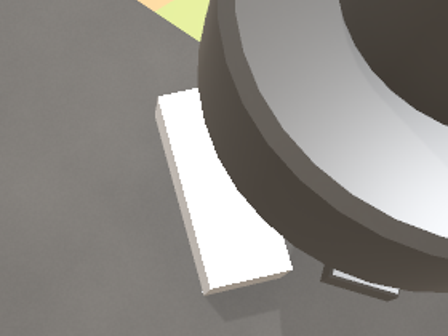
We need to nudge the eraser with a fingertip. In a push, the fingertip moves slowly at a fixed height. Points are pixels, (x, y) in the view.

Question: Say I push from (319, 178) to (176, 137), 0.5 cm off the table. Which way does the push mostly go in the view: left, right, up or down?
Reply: left

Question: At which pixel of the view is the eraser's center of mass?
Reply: (219, 187)

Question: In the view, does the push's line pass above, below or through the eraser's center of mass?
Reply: Above it

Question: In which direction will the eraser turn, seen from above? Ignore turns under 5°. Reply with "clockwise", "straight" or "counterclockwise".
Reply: counterclockwise
